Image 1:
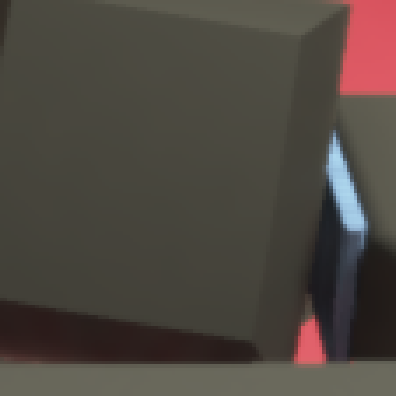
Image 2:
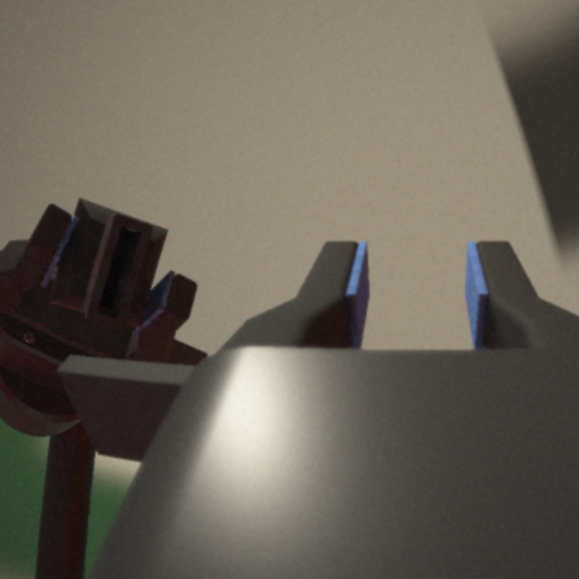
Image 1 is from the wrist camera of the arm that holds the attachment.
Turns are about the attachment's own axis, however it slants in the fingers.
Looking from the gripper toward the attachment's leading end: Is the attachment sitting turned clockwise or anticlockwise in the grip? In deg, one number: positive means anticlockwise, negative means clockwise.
-10
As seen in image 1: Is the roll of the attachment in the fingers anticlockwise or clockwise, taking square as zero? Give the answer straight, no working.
Clockwise
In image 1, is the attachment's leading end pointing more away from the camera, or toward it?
Away
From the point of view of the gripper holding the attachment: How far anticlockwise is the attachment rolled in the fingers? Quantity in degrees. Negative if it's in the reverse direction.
-10
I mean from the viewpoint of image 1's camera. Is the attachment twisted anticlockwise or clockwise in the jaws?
Clockwise
